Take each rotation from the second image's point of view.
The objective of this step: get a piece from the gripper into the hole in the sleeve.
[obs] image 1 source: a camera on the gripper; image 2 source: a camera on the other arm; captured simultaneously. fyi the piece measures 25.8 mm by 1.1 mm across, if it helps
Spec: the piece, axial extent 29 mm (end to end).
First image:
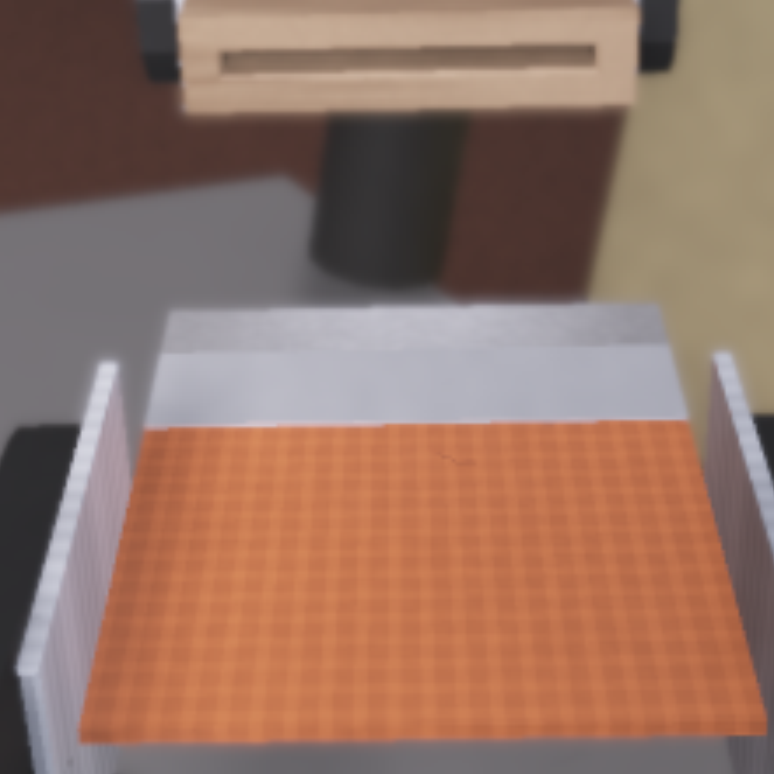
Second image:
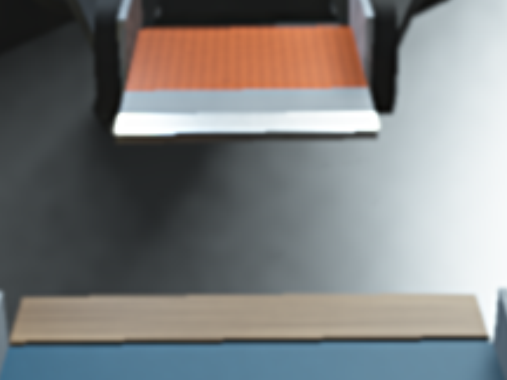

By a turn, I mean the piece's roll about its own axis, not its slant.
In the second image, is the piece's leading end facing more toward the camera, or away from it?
toward
